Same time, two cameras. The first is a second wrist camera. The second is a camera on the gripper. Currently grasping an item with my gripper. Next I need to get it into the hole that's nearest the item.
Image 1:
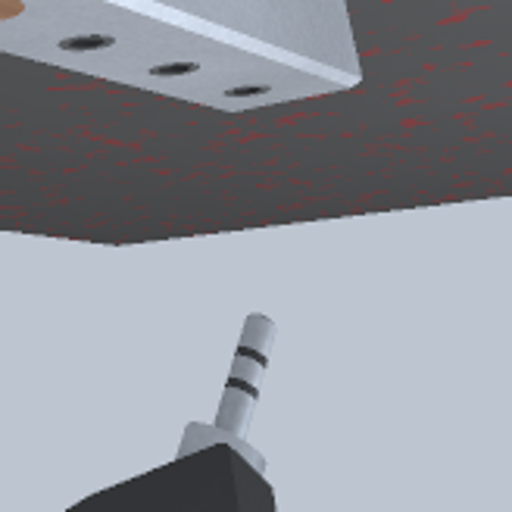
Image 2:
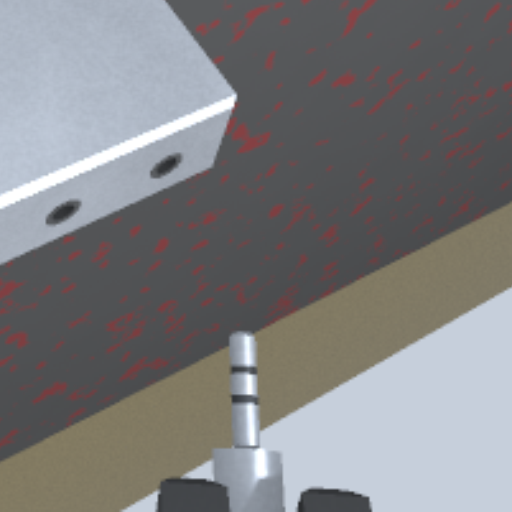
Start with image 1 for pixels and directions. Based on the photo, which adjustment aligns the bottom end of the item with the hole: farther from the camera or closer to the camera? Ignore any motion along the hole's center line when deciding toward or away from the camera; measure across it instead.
Farther

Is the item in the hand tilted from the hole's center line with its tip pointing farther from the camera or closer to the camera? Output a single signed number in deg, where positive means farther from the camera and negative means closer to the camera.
22

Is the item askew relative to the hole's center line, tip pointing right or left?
Right

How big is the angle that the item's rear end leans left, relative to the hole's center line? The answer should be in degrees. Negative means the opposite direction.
25
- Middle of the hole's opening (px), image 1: (247, 90)
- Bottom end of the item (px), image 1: (262, 319)
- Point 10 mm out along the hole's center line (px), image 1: (261, 174)
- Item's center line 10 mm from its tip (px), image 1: (236, 407)
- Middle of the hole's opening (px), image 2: (166, 166)
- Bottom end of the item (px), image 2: (242, 333)
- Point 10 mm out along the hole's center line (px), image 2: (202, 220)
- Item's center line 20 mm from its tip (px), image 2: (249, 506)
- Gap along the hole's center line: 26 mm
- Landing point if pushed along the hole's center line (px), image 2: (144, 179)
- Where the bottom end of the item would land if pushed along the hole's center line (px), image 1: (224, 88)

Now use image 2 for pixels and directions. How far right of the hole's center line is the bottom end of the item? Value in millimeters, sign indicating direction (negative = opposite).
-4

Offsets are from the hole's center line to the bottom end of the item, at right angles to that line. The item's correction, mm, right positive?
4 mm
